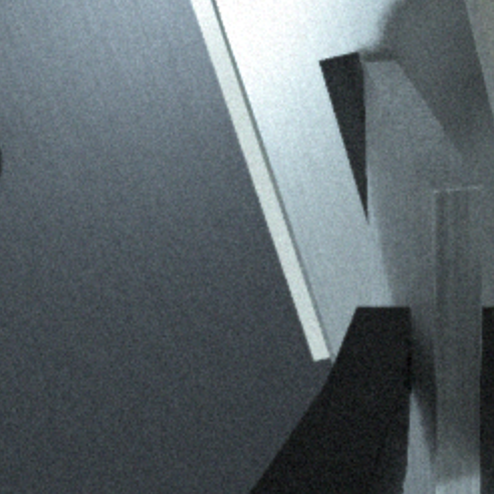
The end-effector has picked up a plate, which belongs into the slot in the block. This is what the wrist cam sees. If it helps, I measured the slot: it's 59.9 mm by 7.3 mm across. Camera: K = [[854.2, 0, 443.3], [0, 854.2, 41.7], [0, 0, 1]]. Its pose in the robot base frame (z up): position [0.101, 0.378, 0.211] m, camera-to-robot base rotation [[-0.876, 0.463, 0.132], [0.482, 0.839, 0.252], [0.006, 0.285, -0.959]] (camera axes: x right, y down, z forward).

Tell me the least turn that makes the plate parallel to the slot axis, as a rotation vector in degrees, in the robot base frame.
[3, 12, 0]
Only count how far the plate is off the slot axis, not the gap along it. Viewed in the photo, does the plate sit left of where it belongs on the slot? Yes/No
No
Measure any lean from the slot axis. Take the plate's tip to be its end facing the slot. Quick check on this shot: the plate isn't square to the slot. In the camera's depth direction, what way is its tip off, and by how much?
Away from the camera, 5°
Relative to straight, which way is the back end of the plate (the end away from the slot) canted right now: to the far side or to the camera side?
Camera side
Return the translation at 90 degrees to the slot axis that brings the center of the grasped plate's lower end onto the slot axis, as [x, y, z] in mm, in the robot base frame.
[0.4, -0.4, 0.0]
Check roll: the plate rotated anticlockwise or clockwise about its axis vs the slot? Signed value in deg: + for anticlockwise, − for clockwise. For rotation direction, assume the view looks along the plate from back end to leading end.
-14
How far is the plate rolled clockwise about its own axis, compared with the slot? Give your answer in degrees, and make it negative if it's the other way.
14
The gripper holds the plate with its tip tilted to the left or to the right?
The tip is tilted to the left.
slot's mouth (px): (381, 204)
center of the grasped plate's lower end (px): (383, 216)
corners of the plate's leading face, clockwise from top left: (363, 62), (395, 60), (401, 356), (372, 360)
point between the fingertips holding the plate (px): (443, 348)
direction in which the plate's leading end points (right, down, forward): [-0.22, -0.22, 0.95]
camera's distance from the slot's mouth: 16.3 cm
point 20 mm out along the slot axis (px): (374, 260)
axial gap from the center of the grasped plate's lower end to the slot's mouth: 4.5 mm
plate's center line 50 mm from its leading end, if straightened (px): (359, 407)
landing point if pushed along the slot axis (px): (384, 204)
